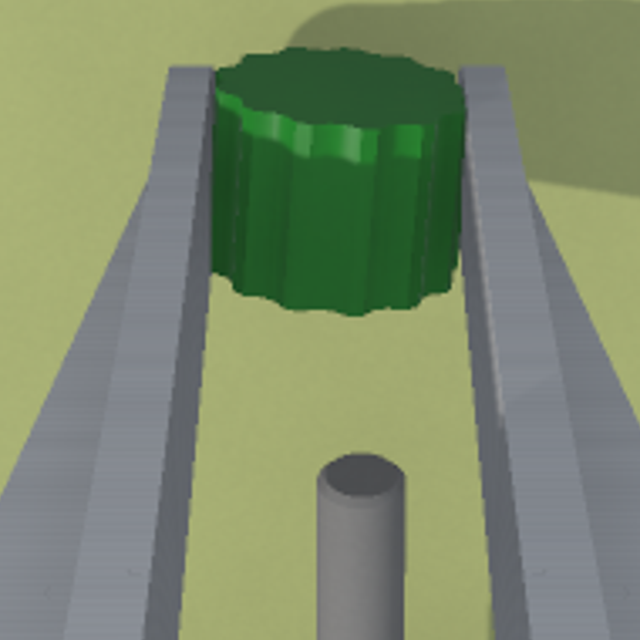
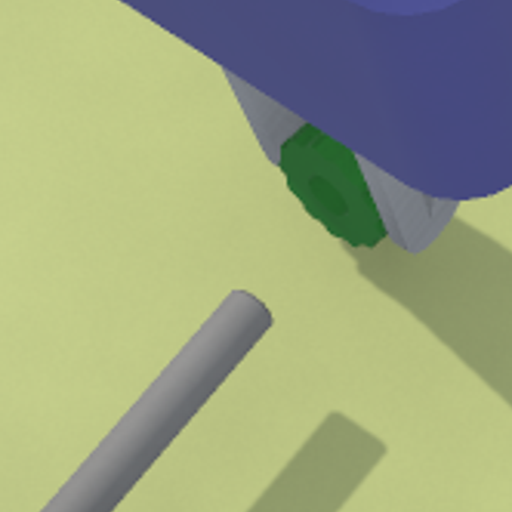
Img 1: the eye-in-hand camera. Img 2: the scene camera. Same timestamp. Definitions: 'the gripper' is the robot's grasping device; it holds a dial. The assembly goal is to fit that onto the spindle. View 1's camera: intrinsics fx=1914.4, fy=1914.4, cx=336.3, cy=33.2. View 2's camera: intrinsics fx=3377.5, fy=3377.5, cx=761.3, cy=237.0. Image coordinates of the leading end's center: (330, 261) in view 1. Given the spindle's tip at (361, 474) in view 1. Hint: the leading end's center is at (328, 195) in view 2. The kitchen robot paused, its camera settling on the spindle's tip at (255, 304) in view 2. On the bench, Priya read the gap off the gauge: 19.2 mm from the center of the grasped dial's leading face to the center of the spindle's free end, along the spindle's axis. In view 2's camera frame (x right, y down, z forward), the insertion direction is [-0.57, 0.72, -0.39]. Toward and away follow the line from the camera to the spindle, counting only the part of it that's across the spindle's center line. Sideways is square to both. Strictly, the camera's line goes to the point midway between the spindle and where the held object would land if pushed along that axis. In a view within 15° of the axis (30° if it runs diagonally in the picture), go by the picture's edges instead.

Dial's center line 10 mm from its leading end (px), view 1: (340, 137)
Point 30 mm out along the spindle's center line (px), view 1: (363, 135)
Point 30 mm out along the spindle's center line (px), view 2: (389, 148)
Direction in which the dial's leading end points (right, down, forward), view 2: [-0.62, 0.63, -0.47]
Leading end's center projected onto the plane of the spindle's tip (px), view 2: (241, 295)
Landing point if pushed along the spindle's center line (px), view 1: (331, 472)
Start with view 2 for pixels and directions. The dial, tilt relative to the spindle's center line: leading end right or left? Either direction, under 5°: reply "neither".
Left
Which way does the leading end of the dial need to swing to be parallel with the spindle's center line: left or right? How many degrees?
Right, 6°
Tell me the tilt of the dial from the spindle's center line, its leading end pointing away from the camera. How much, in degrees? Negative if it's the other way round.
-4
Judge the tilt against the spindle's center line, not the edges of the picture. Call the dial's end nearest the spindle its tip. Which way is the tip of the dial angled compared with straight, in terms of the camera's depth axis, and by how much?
Toward the camera, 4°
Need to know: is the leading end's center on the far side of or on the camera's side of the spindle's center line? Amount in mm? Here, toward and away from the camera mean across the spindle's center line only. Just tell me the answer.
Far side, 1.1 mm
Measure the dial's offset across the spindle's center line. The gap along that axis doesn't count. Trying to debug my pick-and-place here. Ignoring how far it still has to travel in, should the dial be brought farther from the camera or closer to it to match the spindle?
Closer
